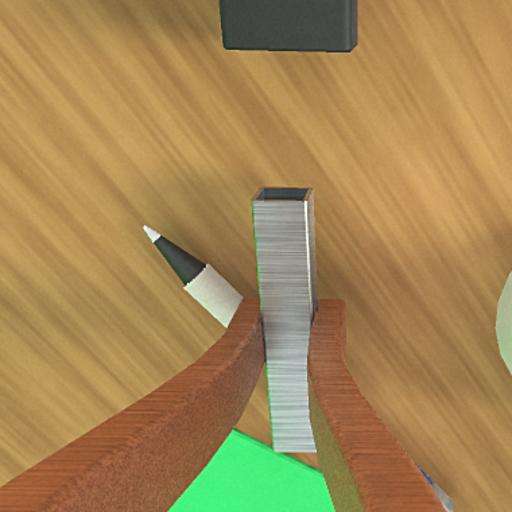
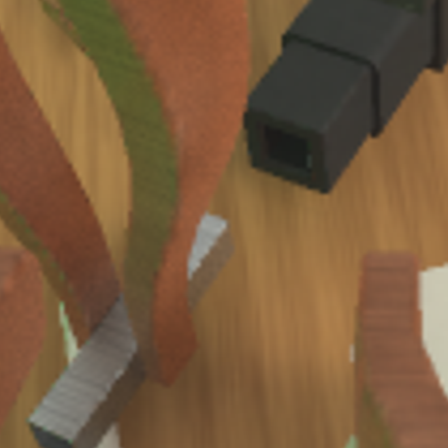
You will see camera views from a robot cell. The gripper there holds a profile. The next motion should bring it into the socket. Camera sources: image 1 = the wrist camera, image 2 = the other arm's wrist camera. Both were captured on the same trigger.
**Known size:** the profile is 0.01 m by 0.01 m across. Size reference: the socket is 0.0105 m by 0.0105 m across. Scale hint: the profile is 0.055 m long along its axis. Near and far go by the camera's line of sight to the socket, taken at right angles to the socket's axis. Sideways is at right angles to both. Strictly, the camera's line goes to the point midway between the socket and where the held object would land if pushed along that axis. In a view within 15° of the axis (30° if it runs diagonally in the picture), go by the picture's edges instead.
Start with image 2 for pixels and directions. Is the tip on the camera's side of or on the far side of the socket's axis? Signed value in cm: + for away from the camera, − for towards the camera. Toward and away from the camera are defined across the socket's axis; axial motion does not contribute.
0.2
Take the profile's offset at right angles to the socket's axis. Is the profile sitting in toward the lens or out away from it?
out
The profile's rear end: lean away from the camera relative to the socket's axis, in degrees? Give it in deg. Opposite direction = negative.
0
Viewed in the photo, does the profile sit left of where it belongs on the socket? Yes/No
Yes
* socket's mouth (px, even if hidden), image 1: [295, 48]
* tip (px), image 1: [283, 193]
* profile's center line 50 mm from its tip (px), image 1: [297, 420]
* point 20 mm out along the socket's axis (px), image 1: [301, 170]
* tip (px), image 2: [210, 229]
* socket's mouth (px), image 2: [284, 151]
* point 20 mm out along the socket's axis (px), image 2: [236, 218]
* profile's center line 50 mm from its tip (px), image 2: [69, 424]
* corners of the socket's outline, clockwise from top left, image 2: [260, 126], [304, 142], [308, 176], [265, 160]
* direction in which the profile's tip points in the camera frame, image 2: [0.43, -0.74, 0.52]
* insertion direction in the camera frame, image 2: [0.43, -0.73, 0.52]
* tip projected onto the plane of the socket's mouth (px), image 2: [270, 147]
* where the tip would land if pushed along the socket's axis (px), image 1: [274, 47]
